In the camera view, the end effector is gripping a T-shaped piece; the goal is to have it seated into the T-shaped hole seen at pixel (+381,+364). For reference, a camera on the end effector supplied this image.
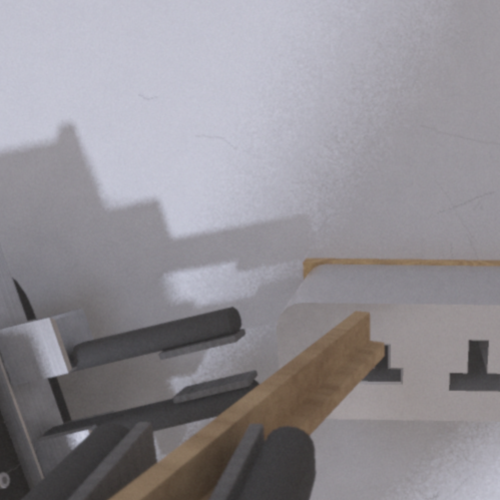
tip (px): [363, 332]
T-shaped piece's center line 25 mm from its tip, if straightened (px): [354, 369]
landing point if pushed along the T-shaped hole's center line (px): [369, 306]

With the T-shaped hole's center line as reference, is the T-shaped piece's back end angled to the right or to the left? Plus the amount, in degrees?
16.4° left

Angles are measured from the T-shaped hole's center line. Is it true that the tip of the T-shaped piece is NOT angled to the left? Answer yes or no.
yes

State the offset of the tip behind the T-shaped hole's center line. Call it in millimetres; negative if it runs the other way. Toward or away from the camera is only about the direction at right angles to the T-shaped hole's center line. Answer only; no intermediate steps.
-18.2

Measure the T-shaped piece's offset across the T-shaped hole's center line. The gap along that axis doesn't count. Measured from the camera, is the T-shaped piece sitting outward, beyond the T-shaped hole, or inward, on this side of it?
Inward

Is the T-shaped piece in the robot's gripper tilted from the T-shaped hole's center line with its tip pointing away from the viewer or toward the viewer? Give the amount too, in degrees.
3.1° toward

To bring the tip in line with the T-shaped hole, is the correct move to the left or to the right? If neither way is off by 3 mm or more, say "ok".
right

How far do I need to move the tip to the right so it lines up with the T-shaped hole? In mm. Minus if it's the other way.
6.8
